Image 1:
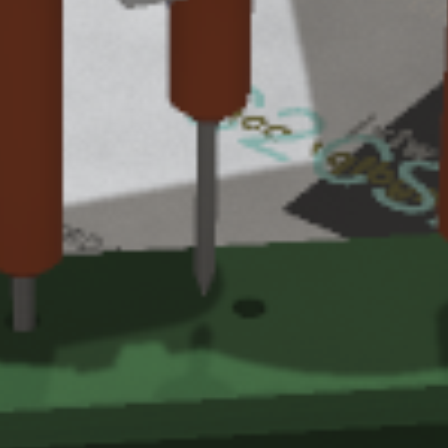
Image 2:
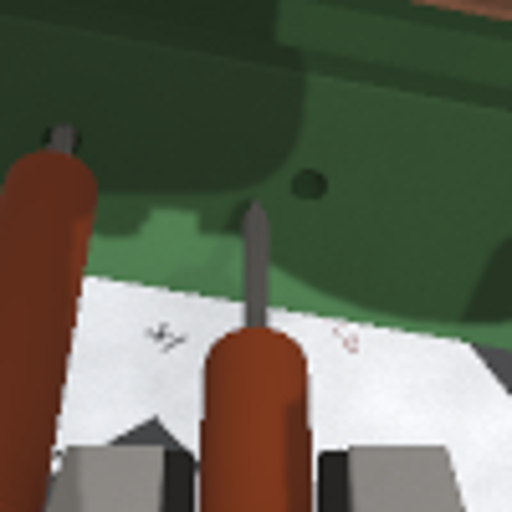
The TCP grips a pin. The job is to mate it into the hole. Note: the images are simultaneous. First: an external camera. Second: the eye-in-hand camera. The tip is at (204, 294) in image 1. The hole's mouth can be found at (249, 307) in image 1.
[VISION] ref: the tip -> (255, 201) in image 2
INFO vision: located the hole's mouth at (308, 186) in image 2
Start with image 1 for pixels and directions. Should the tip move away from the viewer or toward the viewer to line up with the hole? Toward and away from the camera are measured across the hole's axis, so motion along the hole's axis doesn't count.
away
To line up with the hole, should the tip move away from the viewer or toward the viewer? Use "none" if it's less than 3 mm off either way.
none
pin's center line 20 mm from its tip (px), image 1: (207, 147)
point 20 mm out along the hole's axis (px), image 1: (253, 160)
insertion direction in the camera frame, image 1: [-0.06, 0.79, 0.61]
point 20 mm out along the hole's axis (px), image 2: (314, 302)
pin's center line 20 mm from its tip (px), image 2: (255, 320)
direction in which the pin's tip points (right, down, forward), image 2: [0.00, -0.48, 0.88]
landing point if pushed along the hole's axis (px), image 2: (256, 186)
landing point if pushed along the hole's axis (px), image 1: (203, 315)
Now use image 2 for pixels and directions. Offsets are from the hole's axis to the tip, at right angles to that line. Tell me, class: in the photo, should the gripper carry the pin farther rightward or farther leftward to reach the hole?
It should carry it farther rightward.
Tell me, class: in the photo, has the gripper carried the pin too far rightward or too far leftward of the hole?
It has carried it too far leftward.
